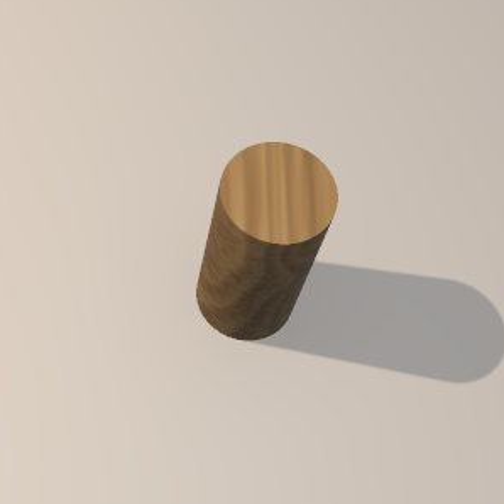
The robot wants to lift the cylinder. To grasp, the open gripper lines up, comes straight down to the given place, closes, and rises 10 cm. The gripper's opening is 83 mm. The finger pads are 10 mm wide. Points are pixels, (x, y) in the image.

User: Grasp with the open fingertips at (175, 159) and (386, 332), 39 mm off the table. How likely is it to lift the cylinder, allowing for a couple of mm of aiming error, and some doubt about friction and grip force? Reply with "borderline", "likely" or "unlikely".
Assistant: likely
